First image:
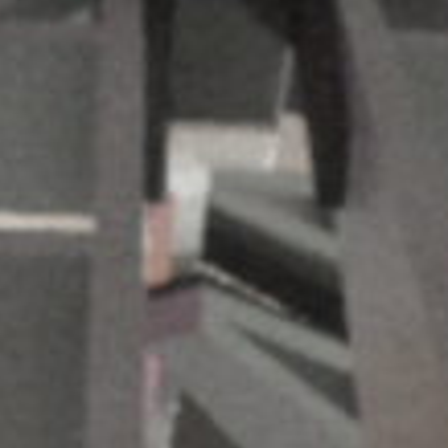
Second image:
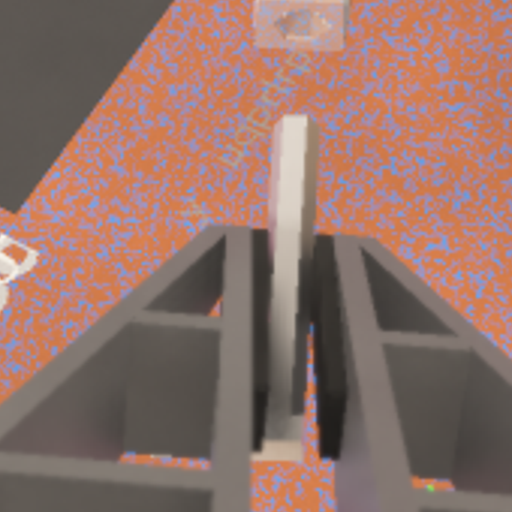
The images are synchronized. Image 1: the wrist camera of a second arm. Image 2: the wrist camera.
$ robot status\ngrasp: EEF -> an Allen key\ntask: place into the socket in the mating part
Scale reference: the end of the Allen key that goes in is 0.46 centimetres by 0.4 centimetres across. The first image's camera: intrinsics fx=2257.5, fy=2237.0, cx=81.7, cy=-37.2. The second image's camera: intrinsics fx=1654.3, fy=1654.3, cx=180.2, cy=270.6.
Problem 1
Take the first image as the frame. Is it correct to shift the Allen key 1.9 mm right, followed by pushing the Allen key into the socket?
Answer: Not yet. Turn the Allen key 10° clockwise, as seen from its tail end. Then make that move, and guide it straight in.
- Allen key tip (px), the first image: [181, 171]
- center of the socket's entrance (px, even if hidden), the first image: [214, 114]
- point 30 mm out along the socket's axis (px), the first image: [195, 269]
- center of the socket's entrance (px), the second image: [301, 26]
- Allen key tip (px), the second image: [297, 124]
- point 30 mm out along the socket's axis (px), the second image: [294, 300]
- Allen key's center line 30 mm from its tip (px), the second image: [280, 410]
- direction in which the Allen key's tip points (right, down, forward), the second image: [0.08, -0.90, 0.44]
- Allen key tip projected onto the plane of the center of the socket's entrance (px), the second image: [299, 37]
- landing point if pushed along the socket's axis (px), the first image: [187, 114]

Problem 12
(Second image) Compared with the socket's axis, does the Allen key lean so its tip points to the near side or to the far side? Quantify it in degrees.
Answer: 0°
